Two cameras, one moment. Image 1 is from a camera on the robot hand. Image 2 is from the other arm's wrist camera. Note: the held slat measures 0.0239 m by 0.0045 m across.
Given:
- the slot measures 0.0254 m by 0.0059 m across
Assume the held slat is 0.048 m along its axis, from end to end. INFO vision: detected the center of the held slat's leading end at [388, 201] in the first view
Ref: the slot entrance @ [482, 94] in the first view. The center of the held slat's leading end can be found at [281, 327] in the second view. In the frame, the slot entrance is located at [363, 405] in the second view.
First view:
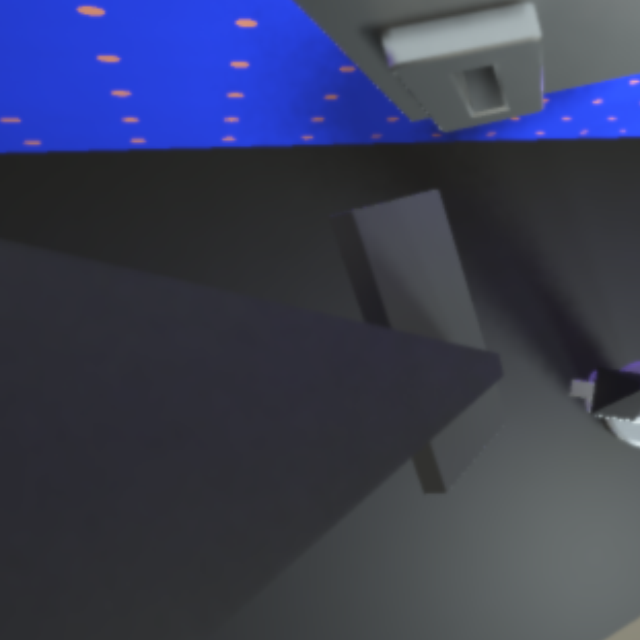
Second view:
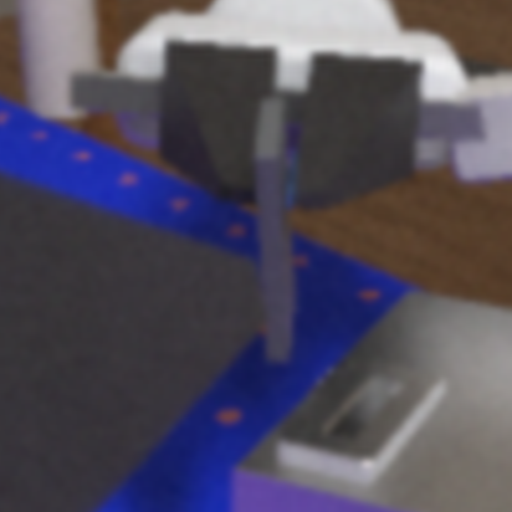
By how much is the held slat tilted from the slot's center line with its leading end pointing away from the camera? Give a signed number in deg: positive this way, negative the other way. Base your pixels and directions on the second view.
9
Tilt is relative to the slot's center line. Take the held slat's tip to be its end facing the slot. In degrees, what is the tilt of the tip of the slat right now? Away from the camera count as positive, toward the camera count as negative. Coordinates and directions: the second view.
+9°
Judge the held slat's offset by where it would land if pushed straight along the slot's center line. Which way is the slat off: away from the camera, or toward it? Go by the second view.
away
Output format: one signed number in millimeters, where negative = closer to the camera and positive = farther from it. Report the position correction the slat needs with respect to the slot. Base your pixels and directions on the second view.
-8.0
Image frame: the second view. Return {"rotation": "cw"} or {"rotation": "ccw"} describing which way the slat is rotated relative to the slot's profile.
{"rotation": "ccw"}
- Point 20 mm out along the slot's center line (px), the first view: [512, 210]
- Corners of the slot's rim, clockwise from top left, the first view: [453, 74], [493, 66], [505, 109], [474, 116]
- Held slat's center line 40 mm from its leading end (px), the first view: [457, 415]
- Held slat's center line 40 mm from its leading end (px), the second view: [271, 161]
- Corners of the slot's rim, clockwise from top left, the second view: [374, 376], [399, 382], [352, 436], [325, 430]
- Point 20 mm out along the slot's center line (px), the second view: [366, 319]
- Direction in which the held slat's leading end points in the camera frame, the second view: [-0.01, 0.89, 0.46]
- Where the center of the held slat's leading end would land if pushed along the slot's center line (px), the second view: [280, 386]
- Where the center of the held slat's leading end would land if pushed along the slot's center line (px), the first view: [366, 118]
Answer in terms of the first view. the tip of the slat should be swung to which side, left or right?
right
